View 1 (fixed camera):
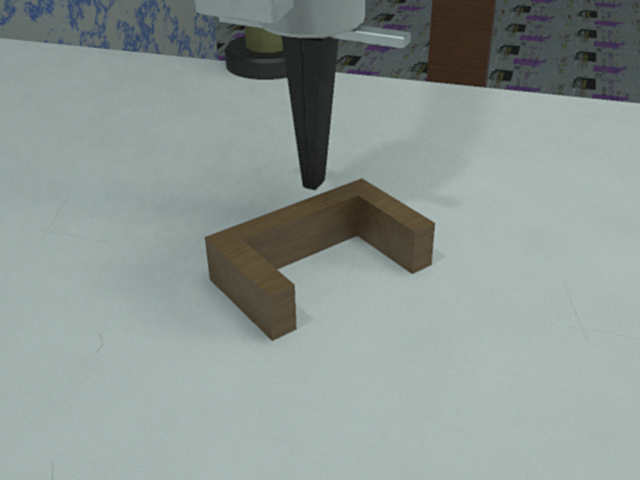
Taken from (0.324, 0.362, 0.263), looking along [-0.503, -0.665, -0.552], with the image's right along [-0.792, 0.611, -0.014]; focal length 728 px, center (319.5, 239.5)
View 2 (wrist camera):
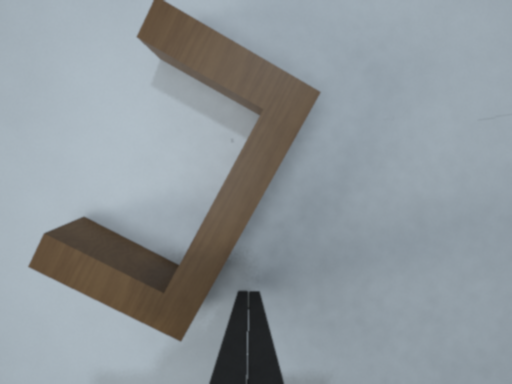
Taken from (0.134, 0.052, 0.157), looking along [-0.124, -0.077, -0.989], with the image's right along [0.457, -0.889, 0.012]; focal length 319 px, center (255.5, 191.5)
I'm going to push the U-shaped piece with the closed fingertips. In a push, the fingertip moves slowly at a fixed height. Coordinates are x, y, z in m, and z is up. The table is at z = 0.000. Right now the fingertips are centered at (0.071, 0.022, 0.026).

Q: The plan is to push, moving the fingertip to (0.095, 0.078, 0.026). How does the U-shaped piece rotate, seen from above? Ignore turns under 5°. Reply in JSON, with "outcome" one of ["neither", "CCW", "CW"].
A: {"outcome": "CW"}

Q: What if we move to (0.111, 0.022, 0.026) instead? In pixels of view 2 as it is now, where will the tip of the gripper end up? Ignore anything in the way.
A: (291, 226)

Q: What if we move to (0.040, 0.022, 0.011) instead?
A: (219, 343)

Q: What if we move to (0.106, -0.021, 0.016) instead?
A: (364, 271)

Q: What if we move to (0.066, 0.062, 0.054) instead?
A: (136, 309)

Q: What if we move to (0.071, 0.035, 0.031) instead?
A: (219, 297)
